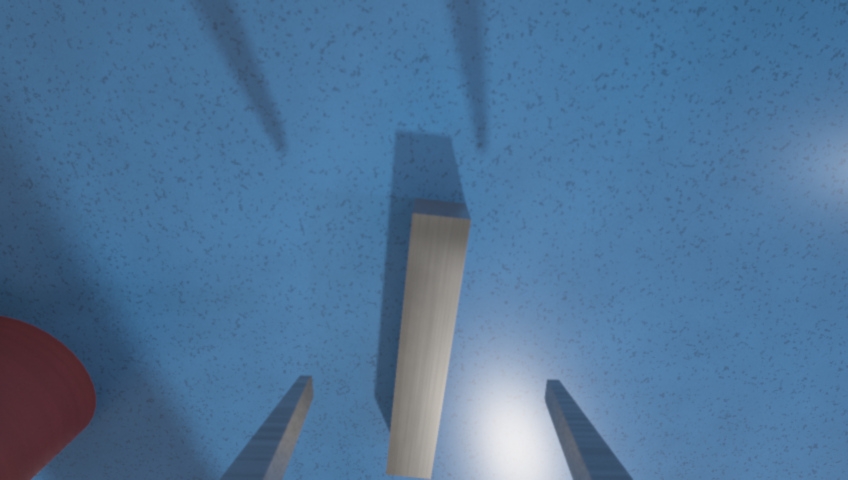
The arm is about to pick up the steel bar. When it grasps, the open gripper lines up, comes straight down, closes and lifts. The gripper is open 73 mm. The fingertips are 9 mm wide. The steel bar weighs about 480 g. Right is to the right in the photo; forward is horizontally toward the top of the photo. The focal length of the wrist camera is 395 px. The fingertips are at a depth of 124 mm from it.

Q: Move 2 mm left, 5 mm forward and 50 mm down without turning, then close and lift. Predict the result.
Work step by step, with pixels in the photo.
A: Open fingertips: (340, 295) and (510, 297)
Their height above the table: 8 mm
Way in: clear.
The fingers overlap it by 15 mm from their tips.
Width at the pads: 21 mm
Once gripped, the pads press on it about 5° from head-on.
Weight: about 480 g
Center of mass: (423, 347), 23 mm horizontally from the middle of where it's gripped
The pads can hold that.
Answer: It's held firmly, and lifts cleanly.

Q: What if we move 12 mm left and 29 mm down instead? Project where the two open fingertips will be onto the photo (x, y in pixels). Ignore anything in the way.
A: (301, 332) and (492, 335)

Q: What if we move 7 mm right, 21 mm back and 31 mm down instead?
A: (355, 375) and (536, 377)
